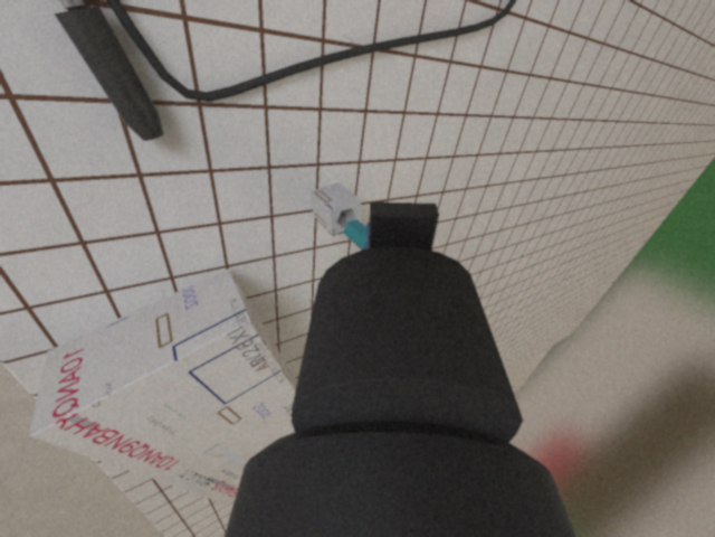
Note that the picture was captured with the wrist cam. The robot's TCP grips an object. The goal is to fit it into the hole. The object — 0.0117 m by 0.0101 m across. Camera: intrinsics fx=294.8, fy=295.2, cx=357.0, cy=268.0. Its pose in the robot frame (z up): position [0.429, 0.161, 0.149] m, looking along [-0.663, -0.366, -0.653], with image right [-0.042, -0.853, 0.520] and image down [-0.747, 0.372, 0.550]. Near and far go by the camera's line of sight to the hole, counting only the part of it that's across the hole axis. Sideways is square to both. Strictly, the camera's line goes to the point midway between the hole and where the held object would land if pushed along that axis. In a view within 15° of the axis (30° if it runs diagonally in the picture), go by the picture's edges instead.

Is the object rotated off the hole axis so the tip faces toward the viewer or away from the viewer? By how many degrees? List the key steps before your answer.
Tip at [351, 228]
10 mm back along its center line: [362, 237]
If it were straight, that would be at [361, 237]
The difference has a component of 0.6 px away from the viewer
At about 1.34 px/mm, that's 0.6 / 1.34 = 0.4 mm
Its rear end leans asin(0.4 / 10) = 2° that way, so its tip points toward the viewer
Answer: toward, 2°

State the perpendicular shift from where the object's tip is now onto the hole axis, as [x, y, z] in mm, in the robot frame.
[3.5, -0.3, 0.0]

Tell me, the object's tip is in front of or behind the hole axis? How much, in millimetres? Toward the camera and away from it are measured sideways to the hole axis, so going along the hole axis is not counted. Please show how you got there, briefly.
Tip at [351, 228], hole at [346, 218]
Gap along the axis ≈ 5.6 mm
Pushed straight in, it lands at [346, 223]
Its miss has a component of 3.6 px away from the viewer
Scale that way ≈ 1.37 px/mm
Offset = 3.6 / 1.37 = 2.6 mm
Answer: behind, 2.6 mm

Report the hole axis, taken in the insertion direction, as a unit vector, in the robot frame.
[0.00, 0.00, -1.00]

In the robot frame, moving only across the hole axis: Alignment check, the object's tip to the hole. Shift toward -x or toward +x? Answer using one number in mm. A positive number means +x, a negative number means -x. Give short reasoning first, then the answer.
Move toward the bottom of the picture ≈ -2.3 mm, along [-0.59, 0.81, 0.00]
Move away from the viewer ≈ -2.6 mm, along [-0.81, -0.59, 0.00]
x: -2.3 × -0.59 + -2.6 × -0.81 = 3.5 mm
Answer: 3.5

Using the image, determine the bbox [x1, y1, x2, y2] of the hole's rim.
[337, 208, 355, 227]

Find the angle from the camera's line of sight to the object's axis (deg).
46°

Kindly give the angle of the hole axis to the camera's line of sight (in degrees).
41°

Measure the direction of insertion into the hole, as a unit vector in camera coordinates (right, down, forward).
[-0.52, -0.55, 0.65]
